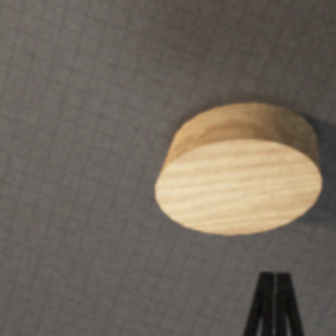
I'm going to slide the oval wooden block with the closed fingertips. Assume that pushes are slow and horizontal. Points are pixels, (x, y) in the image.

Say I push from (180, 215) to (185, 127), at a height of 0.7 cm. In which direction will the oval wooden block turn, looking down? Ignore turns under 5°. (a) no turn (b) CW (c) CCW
b
